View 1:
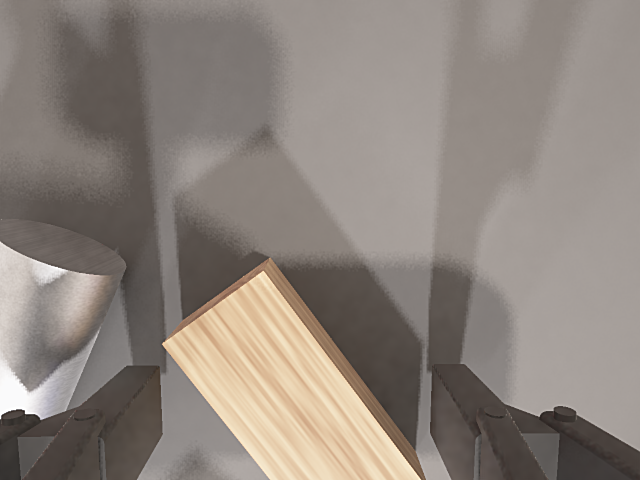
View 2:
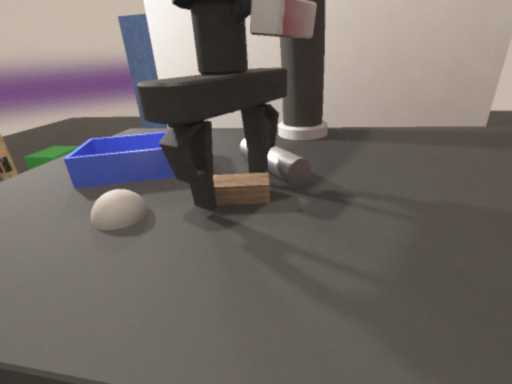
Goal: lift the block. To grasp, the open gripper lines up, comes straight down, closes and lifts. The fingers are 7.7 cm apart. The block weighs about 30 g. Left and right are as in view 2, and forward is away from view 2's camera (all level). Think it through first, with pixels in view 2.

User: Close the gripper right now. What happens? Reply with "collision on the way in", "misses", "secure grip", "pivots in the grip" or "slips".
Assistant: Open fingertips: [209, 204] and [255, 177]
Their height above the table: 0.9 cm
Way in: clear.
The fingers overlap it by 1.2 cm from their tips.
Width at the pads: 4.1 cm
Once gripped, the pads press on it head-on.
Weight: about 30 g
Center of mass: [233, 188], 0.0 cm horizontally from the middle of where it's gripped
The pads can hold that.
Answer: secure grip
